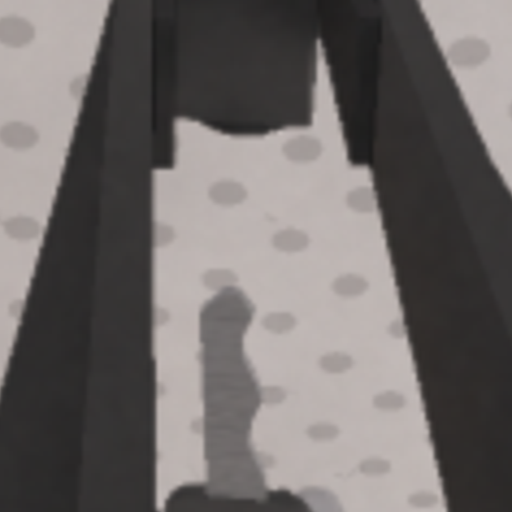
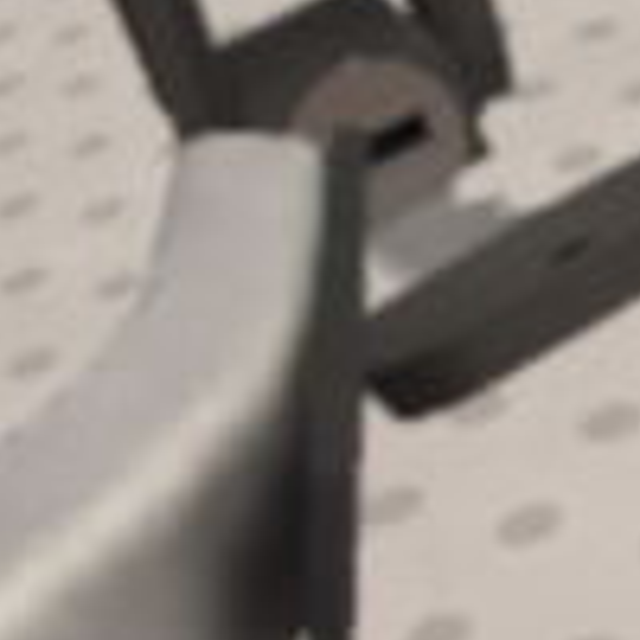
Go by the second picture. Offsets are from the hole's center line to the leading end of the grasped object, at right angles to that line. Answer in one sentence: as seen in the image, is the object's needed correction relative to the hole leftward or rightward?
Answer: Its needed correction is rightward.
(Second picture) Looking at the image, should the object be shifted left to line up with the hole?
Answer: No
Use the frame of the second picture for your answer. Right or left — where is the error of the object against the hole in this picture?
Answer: Left
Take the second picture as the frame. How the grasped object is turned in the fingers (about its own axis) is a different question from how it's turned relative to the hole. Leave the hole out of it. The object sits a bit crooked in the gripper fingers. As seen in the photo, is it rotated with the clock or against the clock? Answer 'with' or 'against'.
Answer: against
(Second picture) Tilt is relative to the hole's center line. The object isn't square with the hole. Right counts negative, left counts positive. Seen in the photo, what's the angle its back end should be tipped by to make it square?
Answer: -2°
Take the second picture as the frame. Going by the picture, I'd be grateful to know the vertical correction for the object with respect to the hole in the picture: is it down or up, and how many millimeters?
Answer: Down, 1.7 mm
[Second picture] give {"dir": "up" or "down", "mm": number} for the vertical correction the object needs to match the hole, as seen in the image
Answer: {"dir": "down", "mm": 1.7}
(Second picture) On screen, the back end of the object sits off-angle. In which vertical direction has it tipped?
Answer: Up
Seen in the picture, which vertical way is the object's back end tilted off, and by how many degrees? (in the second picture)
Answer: Up, 11°
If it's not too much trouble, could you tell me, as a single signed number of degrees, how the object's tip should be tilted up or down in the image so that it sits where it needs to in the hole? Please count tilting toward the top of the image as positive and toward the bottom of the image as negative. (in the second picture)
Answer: +11°
